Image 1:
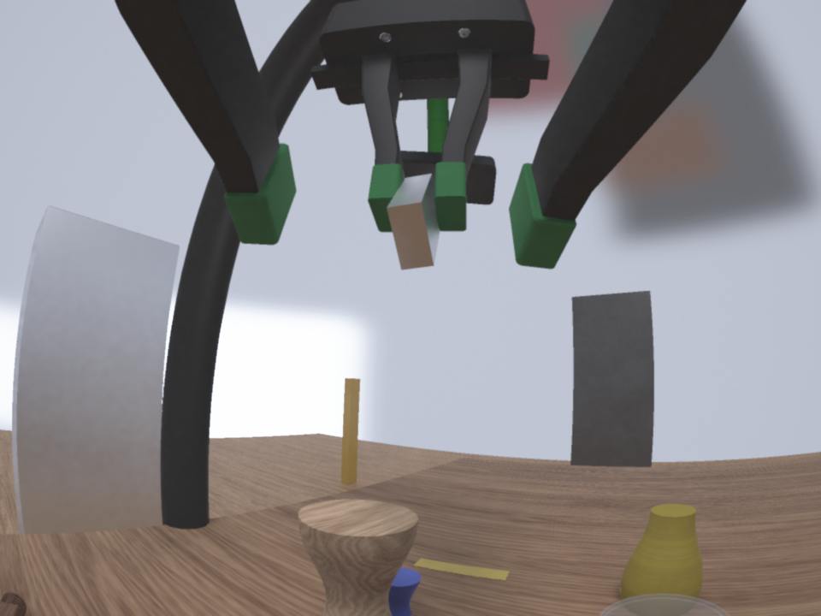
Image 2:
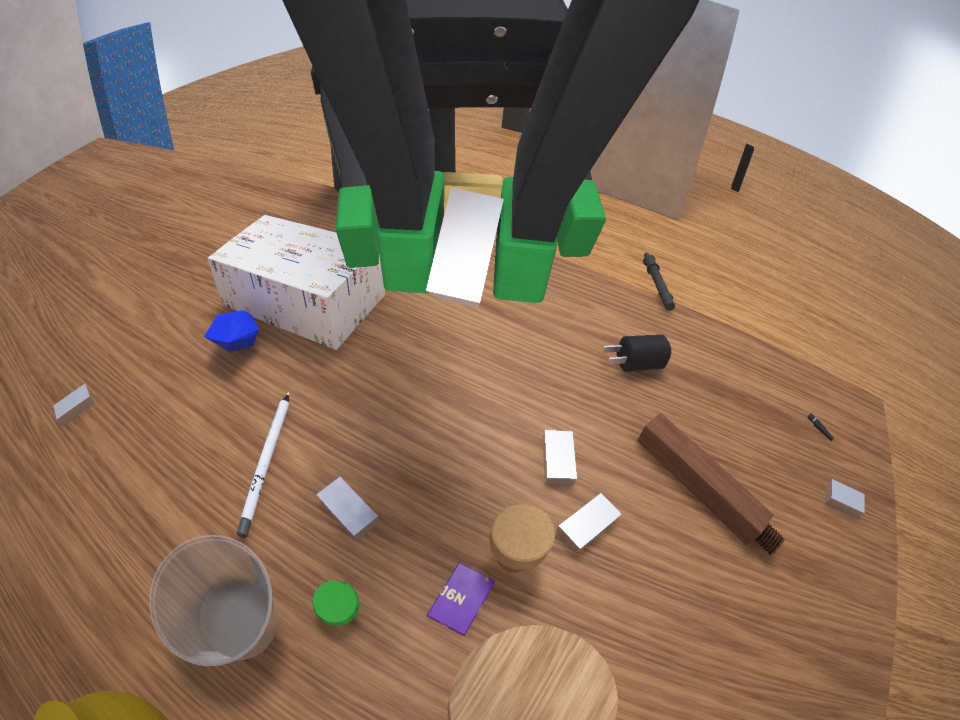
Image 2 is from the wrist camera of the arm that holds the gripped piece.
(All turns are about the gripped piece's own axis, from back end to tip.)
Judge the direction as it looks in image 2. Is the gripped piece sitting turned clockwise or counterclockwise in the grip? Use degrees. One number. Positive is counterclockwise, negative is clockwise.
-8
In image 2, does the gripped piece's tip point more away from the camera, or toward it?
away
